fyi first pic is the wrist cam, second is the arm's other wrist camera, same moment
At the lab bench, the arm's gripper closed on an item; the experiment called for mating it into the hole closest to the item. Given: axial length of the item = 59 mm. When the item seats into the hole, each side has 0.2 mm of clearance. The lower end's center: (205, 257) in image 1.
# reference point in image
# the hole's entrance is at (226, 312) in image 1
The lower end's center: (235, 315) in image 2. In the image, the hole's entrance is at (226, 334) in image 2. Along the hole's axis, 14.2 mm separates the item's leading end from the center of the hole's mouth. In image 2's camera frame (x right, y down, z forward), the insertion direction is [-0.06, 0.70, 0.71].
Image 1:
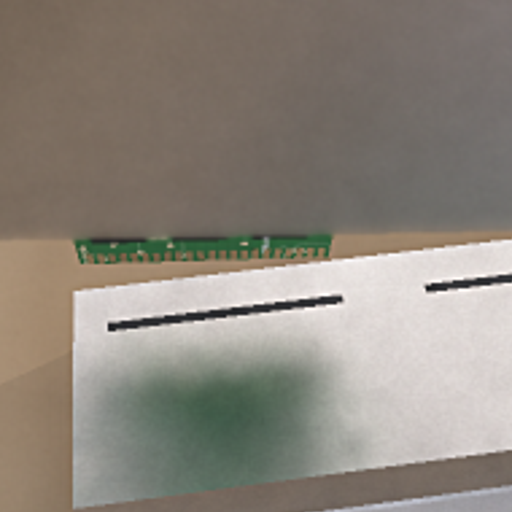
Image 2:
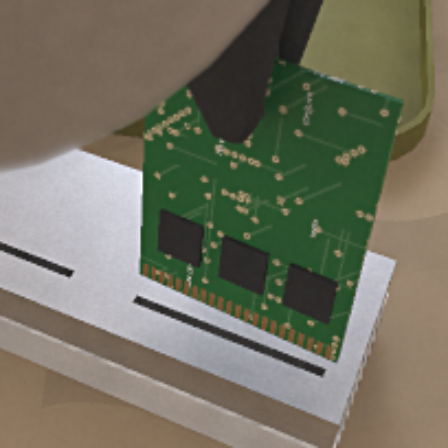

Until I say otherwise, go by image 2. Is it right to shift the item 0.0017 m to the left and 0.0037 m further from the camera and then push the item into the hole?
Not yet. Tilt the item's rear end 4° to the left and 12° nearer to the camera, pivoting on its lower end. Roll it 5° anticlockwise, as seen from its rear end. Then make that move, and slide it straight in.
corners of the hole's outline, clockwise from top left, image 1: (107, 322), (342, 294), (344, 302), (107, 331)
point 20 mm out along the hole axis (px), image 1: (221, 246)
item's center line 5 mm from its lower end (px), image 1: (204, 244)
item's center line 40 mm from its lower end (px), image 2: (257, 153)
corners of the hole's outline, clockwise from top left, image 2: (136, 295), (326, 369), (323, 377), (132, 302)
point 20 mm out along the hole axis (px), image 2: (227, 283)
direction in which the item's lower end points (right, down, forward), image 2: [-0.13, 0.83, 0.54]
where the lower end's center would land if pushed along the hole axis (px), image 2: (233, 350)
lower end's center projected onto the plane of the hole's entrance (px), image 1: (209, 303)
